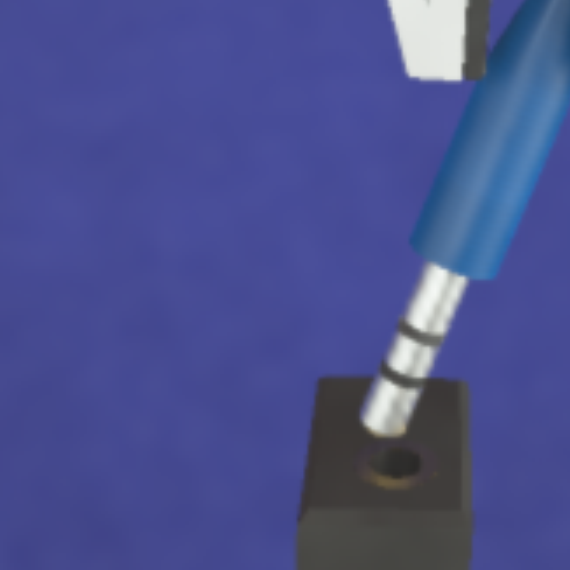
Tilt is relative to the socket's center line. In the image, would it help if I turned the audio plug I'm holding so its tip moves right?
Yes

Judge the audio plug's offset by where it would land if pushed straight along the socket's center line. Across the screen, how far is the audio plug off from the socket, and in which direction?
1.4 mm to the left

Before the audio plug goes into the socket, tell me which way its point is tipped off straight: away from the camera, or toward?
Toward

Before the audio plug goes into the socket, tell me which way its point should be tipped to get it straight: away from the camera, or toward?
Away

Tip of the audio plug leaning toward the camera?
Yes

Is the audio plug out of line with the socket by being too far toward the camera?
No
